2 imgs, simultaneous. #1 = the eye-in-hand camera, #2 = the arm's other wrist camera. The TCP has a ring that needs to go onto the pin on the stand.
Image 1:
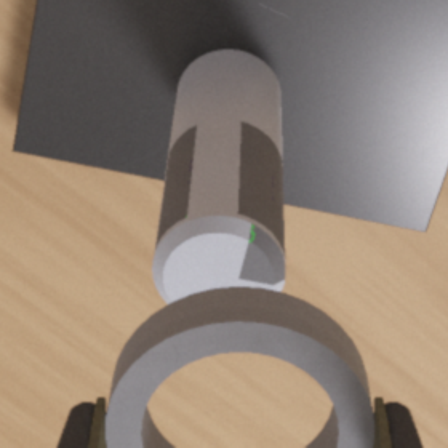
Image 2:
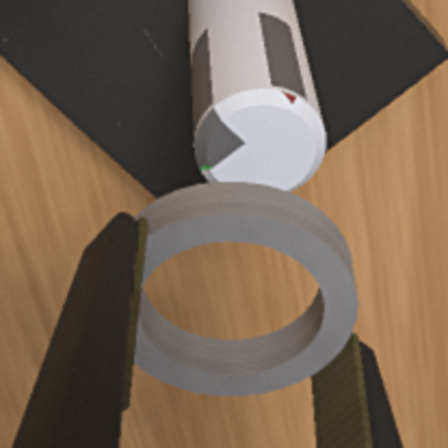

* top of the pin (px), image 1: [218, 279]
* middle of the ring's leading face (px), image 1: [240, 393]
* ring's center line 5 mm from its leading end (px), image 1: [240, 418]
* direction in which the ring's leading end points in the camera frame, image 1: [0.00, -0.34, 0.94]
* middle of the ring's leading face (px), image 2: [231, 276]
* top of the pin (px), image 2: [261, 152]
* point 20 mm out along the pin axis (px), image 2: [271, 219]
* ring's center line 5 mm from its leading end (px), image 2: [231, 299]
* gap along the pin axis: 31.4 mm
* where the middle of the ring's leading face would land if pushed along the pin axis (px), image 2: [221, 163]
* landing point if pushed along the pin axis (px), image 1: [243, 251]
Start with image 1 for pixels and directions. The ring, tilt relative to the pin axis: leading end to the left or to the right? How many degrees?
left, 1.0 degrees
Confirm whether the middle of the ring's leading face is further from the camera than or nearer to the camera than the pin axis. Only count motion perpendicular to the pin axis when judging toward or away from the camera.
nearer
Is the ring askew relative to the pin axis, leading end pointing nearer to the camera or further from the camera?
further
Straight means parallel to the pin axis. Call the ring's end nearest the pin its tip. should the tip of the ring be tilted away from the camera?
no
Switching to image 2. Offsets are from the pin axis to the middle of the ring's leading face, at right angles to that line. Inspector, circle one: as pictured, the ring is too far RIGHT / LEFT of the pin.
Left
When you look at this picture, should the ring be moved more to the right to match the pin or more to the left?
right
